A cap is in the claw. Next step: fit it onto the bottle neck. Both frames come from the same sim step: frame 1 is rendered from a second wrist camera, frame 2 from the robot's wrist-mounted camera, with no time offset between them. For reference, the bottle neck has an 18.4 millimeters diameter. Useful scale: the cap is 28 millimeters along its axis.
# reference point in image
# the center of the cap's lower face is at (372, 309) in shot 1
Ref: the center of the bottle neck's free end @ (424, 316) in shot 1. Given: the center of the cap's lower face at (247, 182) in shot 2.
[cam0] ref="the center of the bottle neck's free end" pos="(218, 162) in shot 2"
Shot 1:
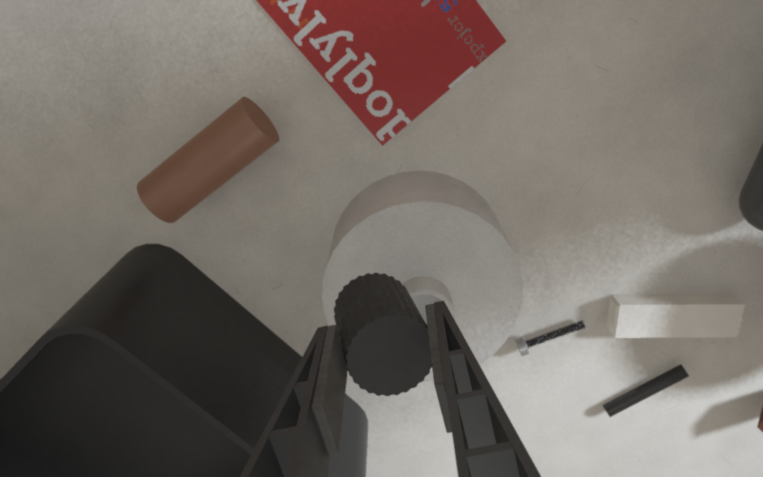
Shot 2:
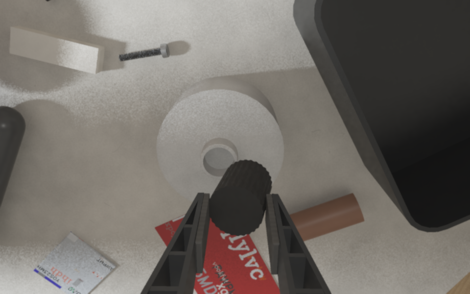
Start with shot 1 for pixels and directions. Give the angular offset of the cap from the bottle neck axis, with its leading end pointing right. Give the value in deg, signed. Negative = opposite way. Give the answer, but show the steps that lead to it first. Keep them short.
Leading end at (372, 309)
20 mm back along its center line: (385, 341)
If it were straight, that would be at (370, 345)
The difference has a component of 14.9 px right
At about 3.78 px/mm, that's 14.9 / 3.78 = 3.9 mm
Its back end leans asin(3.9 / 20) = 11° that way, so its leading end points left
So: -11

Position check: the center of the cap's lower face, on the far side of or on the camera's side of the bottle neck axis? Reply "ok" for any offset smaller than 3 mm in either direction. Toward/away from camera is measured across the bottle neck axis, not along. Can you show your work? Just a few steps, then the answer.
Shot 1: leading end at (372, 309), bottle neck at (424, 316)
Shot 2: leading end at (247, 182), bottle neck at (218, 162)
Let g be the gap along the axis, d the offset away from shot 1's camera, and s the offset to the right in shot 1
s ≈ -15.4 mm
In shot 1 it looks -3.7 mm out along the axis: 0.49 g + 0.87 d + 0.07 s = -3.7
In shot 2 it looks 7.5 mm out along the axis: 0.39 g - 0.92 d - 0.07 s = 7.5
Solving: g = 4.0 mm, d = -5.3 mm
So: camera's side

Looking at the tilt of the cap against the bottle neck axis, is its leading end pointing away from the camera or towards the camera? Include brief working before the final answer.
Leading end at (372, 309)
20 mm back along its center line: (385, 341)
If it were straight, that would be at (370, 345)
The difference has a component of 2.6 px towards the camera
At about 3.27 px/mm, that's 2.6 / 3.27 = 0.8 mm
Its back end leans asin(0.8 / 20) = 2° that way, so its leading end points away from the camera
So: away
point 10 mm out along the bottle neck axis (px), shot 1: (426, 333)
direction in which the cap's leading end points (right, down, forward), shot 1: [-0.18, -0.32, 0.93]
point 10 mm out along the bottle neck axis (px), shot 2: (217, 170)
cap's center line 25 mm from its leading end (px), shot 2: (236, 207)
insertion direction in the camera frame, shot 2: [0.01, -0.35, 0.94]
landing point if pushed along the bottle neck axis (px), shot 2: (247, 178)
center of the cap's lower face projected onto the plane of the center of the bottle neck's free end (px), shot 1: (373, 302)

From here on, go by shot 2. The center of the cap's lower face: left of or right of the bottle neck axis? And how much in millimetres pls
right, 14.2 mm
